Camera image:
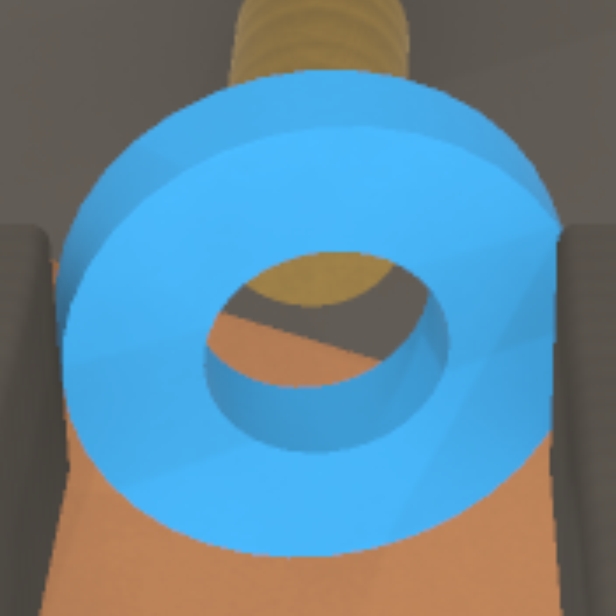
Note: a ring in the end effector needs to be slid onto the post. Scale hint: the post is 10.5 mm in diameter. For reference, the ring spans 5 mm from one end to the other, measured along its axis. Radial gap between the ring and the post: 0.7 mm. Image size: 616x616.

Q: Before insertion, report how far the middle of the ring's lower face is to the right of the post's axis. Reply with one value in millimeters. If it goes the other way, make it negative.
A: 0
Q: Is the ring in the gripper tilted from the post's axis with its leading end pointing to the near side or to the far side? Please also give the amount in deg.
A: near side, 4°
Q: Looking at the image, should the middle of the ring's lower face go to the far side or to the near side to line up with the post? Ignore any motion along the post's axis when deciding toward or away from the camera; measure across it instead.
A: far side
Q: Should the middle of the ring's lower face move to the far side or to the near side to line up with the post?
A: far side
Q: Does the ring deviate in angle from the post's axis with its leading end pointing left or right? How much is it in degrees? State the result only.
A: left, 10°
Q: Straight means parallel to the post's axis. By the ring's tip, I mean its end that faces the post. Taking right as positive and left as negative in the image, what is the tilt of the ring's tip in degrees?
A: -10°
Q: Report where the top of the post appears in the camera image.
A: (308, 220)
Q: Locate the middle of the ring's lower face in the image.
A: (311, 291)
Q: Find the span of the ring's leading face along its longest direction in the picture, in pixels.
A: 509 px
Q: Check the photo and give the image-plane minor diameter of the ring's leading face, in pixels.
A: 415 px
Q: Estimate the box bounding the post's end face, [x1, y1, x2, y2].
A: [210, 132, 407, 305]
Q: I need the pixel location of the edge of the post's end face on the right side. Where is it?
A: (406, 228)
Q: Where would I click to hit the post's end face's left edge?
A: (210, 213)
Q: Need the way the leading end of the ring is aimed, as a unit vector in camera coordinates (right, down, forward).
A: [-0.17, -0.60, 0.78]
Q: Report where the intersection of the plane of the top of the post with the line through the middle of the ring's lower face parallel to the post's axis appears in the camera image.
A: (318, 194)
